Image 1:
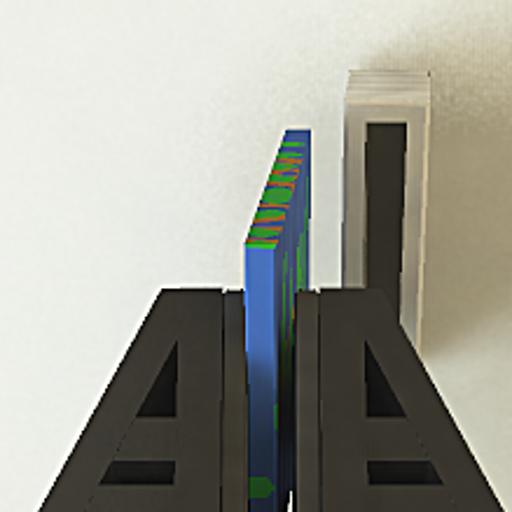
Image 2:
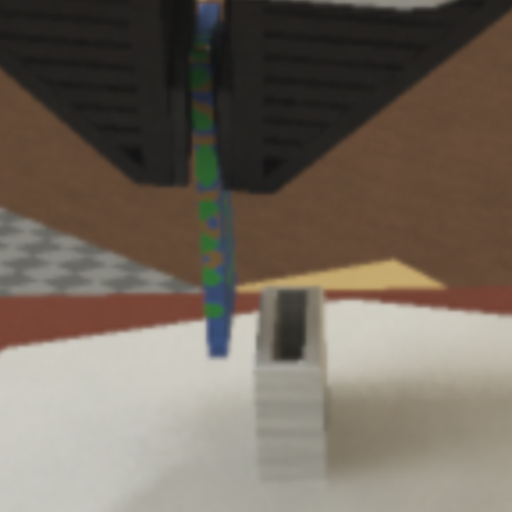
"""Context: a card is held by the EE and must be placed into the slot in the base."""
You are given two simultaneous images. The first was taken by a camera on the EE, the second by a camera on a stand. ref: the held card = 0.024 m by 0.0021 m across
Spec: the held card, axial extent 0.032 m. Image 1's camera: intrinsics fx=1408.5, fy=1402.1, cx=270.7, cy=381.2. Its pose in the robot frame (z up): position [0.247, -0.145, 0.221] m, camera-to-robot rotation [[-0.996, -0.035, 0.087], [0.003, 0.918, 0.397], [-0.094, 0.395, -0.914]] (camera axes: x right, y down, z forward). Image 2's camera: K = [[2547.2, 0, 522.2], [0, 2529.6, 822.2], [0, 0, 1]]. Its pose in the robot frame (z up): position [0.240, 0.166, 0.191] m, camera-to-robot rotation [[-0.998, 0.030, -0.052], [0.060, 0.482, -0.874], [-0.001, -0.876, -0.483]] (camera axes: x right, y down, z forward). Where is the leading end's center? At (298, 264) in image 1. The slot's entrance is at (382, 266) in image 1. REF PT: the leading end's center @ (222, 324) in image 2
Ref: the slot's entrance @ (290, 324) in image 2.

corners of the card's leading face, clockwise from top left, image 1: (286, 128), (311, 129), (309, 390), (285, 389)
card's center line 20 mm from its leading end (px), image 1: (277, 349)
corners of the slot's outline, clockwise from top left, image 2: (277, 290), (307, 289), (304, 360), (271, 361)
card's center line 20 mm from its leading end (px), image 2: (211, 141)
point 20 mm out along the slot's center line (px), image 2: (281, 141)
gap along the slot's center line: 0.1 mm
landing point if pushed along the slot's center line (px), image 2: (223, 325)
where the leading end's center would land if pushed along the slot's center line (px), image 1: (298, 263)
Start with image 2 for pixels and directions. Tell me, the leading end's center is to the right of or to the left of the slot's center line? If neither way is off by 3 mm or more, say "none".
left
